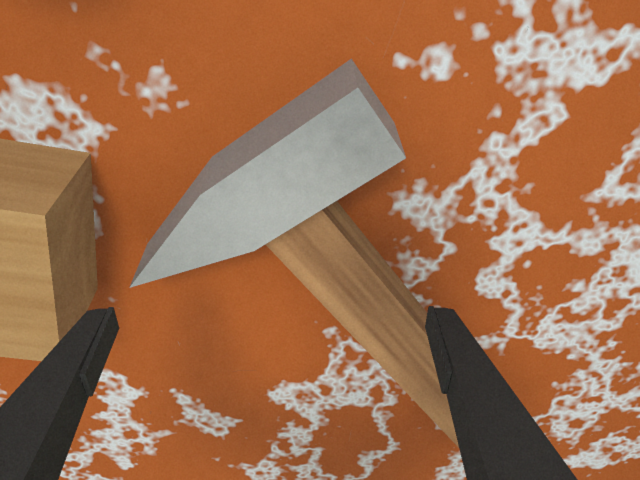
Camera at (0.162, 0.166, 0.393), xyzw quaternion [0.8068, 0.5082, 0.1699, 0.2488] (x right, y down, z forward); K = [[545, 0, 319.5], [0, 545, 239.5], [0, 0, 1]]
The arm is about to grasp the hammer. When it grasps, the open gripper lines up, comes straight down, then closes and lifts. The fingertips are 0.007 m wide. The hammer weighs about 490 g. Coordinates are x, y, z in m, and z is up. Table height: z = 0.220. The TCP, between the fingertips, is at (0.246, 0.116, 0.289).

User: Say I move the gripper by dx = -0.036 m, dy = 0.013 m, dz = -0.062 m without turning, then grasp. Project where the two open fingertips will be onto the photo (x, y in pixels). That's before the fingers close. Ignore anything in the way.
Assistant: (135, 89) and (392, 91)

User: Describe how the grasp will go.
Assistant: It slips out as the fingers close.

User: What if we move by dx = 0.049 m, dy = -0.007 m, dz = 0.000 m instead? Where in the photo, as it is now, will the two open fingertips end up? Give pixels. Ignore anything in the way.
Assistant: (199, 430) and (457, 427)

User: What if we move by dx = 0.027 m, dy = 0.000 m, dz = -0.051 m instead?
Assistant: (204, 269) and (425, 269)
